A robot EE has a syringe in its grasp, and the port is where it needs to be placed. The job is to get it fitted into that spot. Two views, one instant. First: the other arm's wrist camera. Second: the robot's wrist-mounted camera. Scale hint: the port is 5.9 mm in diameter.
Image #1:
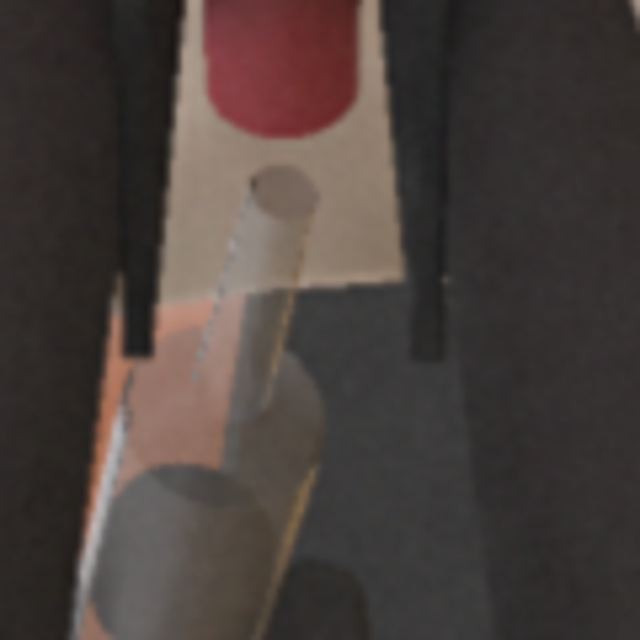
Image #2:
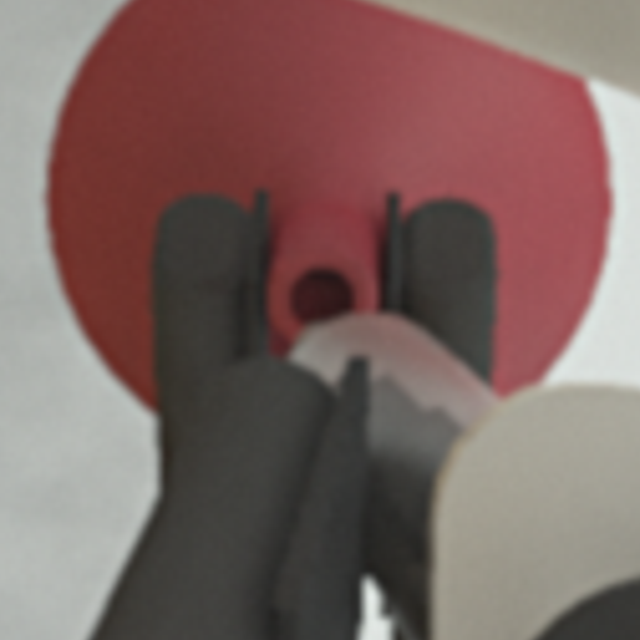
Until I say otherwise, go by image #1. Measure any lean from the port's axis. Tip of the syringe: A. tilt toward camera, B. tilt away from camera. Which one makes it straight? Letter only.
B

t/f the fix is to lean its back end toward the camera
true

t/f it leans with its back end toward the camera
false

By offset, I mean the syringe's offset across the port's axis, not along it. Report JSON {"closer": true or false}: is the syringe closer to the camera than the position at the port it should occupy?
{"closer": true}

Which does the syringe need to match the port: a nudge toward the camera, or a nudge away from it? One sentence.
It needs a nudge away from the camera.

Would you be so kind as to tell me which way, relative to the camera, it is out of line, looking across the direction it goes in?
Toward the camera

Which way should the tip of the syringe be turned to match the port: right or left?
Left

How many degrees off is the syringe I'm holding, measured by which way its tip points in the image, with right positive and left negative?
9.9°
